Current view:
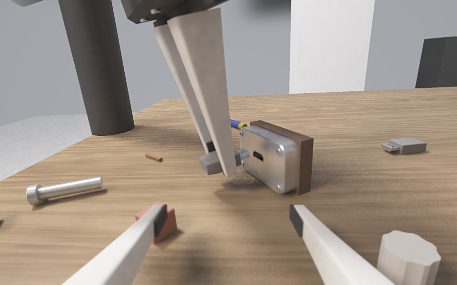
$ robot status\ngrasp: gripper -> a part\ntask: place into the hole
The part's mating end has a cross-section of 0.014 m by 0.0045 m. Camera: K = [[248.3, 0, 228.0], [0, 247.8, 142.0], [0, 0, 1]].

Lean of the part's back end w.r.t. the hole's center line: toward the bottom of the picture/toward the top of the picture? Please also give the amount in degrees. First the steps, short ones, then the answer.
Tip at (245, 151)
30 mm back along its center line: (210, 163)
If it were straight, that would be at (210, 160)
The difference has a component of 3.5 px toward the bottom of the picture
At about 1.35 px/mm, that's 3.5 / 1.35 = 2.6 mm
Its back end leans asin(2.6 / 30) = 5° that way, so its tip points toward the top of the picture
Answer: down, 5°
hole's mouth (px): (258, 155)
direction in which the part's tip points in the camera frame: [0.89, -0.29, 0.36]
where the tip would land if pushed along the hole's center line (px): (255, 149)
